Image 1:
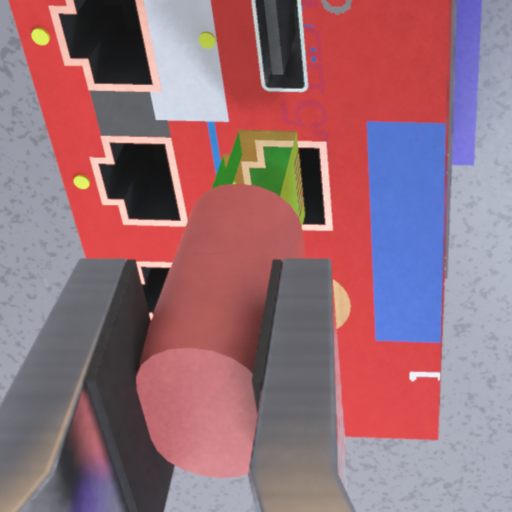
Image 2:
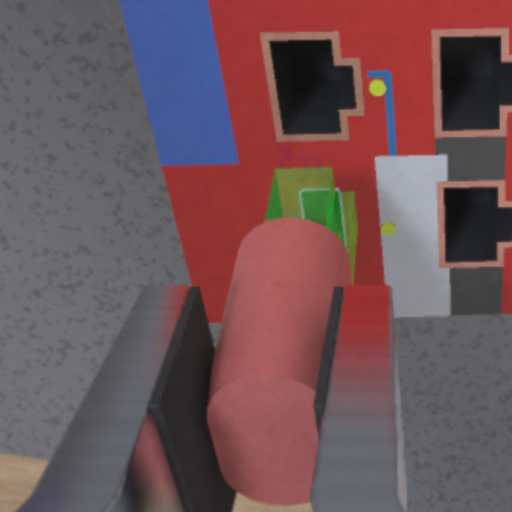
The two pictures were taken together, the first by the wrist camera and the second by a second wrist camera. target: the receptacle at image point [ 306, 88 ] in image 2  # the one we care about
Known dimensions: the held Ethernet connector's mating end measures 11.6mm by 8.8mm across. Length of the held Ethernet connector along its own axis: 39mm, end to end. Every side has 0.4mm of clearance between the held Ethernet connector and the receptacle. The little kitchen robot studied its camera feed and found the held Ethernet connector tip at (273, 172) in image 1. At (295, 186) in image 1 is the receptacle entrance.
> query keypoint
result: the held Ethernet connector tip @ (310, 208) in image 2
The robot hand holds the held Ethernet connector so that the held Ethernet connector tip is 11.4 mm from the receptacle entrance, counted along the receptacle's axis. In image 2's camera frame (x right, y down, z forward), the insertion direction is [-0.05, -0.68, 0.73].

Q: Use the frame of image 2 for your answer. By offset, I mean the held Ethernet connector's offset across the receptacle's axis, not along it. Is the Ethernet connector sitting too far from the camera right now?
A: Yes
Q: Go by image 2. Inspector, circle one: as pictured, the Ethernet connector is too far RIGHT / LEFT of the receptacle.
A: Right
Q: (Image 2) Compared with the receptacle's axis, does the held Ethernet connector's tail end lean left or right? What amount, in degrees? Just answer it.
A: 0°
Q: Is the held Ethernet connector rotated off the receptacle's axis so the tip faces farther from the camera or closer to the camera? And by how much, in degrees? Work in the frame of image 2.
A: 0°
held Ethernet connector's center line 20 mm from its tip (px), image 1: (243, 282)
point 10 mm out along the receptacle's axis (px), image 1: (284, 232)
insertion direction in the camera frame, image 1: [0.05, -0.69, 0.73]
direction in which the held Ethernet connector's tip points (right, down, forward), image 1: [0.05, -0.69, 0.72]
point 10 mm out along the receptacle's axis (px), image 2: (299, 129)
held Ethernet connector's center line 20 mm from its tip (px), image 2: (294, 314)
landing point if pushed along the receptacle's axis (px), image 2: (317, 159)
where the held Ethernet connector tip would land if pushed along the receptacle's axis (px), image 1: (287, 121)
